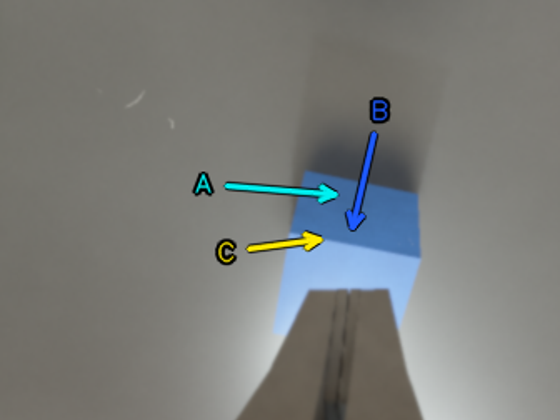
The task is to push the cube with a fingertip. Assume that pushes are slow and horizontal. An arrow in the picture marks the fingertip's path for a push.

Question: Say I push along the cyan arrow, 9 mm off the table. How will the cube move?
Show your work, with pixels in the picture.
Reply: The push goes from (227, 185) to (334, 194).
In the picture, it goes mostly right.
The center of mass is at (347, 261). Projected to the push's height, it's at (350, 241).
The push's line passes above the center of mass.
Pushing right, above the center of mass, turns it clockwise.
Answer: It slides, and turns clockwise by about 35° (seen from above).
